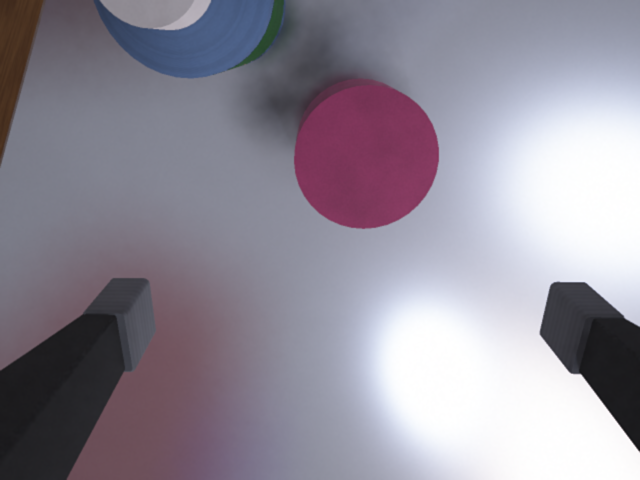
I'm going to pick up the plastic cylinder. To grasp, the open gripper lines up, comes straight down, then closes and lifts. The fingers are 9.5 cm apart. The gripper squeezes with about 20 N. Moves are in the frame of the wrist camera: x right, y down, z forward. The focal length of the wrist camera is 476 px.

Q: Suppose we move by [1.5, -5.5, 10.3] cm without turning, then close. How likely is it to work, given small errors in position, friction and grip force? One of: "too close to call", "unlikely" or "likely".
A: likely

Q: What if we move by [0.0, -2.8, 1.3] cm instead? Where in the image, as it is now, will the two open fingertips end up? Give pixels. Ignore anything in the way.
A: [170, 196] and [521, 200]

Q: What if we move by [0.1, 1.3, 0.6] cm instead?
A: [164, 354] and [534, 356]
